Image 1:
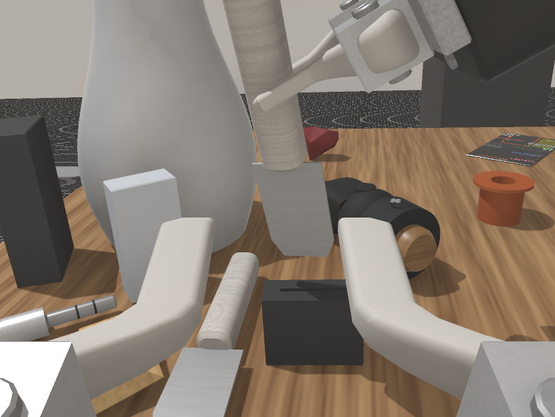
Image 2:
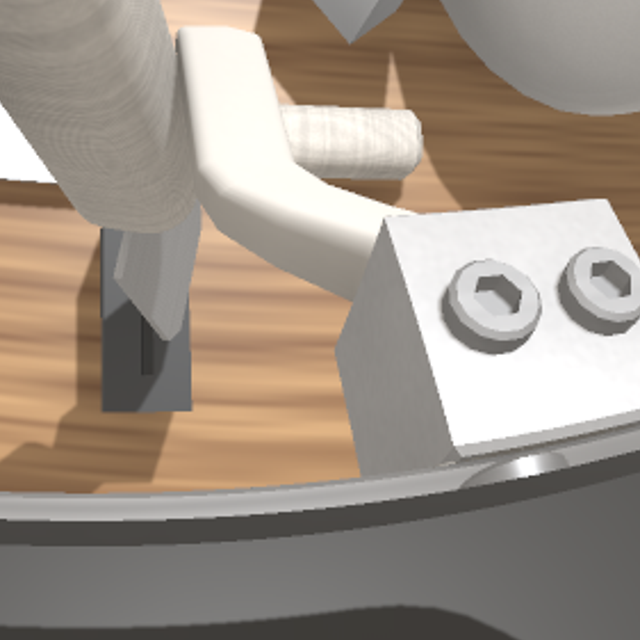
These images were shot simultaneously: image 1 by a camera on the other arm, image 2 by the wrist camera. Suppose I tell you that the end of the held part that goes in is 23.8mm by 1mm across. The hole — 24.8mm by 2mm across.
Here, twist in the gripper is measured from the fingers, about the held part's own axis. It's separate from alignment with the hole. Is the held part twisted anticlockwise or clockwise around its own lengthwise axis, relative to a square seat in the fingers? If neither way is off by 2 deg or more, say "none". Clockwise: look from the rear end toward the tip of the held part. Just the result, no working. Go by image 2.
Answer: Clockwise
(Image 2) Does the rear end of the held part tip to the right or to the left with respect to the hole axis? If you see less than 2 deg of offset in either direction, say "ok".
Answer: Left
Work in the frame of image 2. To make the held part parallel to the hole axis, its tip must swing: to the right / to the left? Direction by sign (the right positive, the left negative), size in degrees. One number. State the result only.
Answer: -14
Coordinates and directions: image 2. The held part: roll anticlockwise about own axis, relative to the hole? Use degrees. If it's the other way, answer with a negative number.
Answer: -13
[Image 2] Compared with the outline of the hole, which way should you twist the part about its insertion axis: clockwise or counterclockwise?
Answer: Twist it counterclockwise.
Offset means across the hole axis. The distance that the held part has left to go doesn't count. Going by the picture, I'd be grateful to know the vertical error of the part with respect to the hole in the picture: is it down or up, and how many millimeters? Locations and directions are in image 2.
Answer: Up, 2.4 mm
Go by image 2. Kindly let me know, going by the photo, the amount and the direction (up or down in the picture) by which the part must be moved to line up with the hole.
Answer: Down, 2.4 mm
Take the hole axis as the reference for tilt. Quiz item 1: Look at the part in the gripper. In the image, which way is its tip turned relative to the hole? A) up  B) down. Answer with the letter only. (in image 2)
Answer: B
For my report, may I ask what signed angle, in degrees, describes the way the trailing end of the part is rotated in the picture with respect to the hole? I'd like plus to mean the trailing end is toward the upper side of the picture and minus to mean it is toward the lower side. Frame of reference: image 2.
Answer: +7°
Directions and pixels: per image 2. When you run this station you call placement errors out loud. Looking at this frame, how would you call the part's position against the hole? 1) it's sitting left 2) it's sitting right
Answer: 2
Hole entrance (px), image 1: (312,289)
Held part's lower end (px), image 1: (305,255)
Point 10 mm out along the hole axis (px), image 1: (312,266)
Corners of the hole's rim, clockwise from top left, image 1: (279,288), (345,288), (346,290), (279,291)
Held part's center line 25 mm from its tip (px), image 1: (294,203)
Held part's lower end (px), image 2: (189,278)
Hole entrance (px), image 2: (146,303)
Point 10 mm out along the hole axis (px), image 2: (151,295)
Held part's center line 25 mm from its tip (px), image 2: (164,227)
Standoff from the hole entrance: 11.2 mm
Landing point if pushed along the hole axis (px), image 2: (182,289)
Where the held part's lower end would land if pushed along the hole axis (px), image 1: (306,281)
